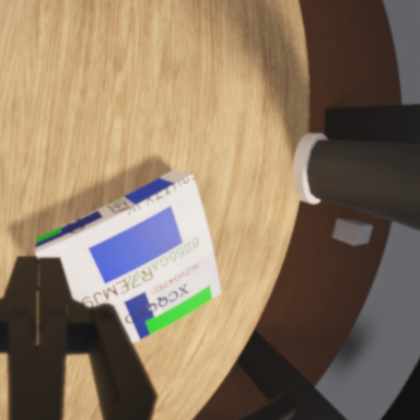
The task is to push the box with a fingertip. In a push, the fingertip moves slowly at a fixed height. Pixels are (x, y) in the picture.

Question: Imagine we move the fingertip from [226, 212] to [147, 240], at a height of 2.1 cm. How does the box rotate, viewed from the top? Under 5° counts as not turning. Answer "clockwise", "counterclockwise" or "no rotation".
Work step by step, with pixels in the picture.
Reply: In the picture, it goes mostly left.
The center of mass is at [138, 271].
The push's line passes above the center of mass.
Pushing left, above the center of mass, turns it counterclockwise.
Answer: counterclockwise
